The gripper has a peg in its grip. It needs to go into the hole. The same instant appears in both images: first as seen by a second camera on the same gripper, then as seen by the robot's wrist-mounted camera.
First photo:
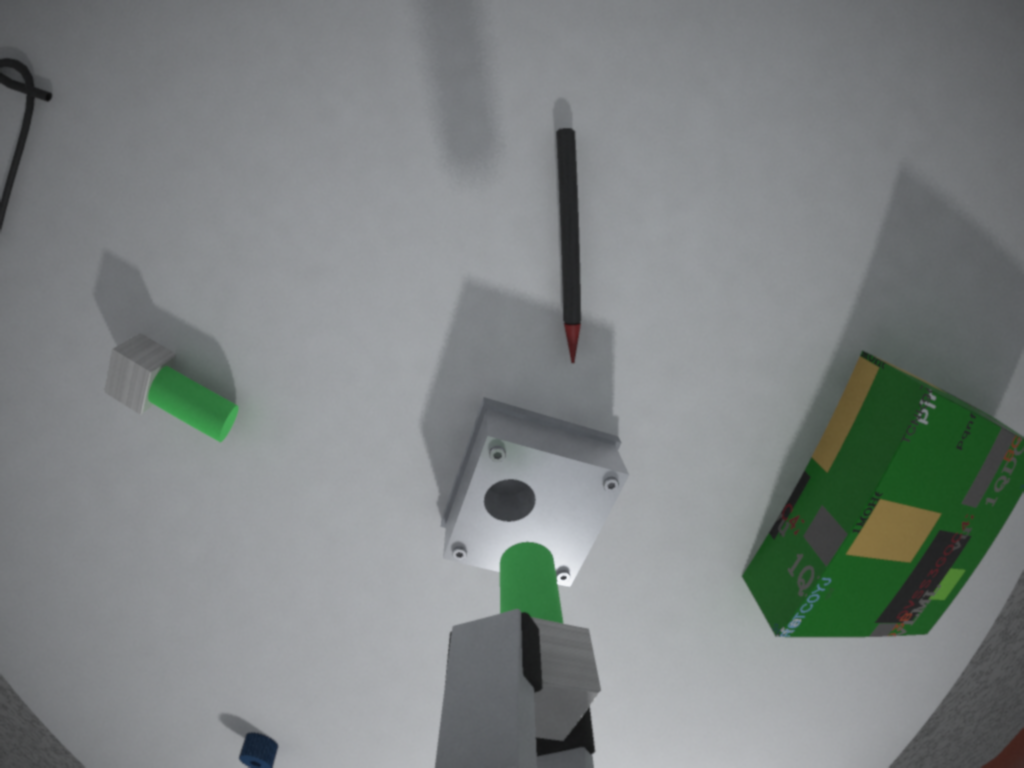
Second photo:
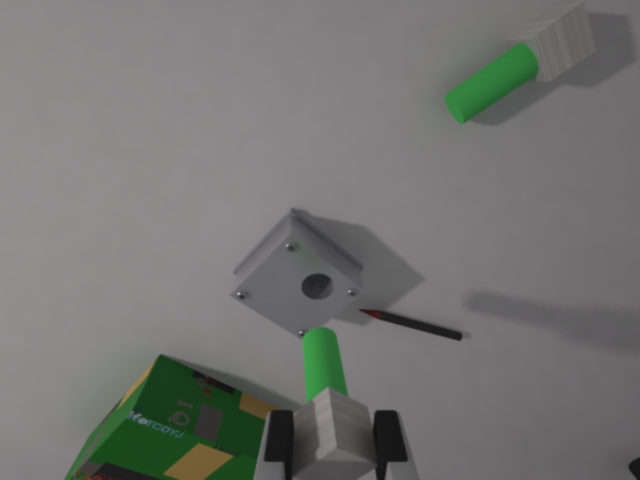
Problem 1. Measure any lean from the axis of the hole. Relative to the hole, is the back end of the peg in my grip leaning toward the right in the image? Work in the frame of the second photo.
Yes
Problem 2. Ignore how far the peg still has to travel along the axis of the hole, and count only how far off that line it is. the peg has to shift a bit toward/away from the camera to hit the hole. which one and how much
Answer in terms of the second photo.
toward, 3.8 mm
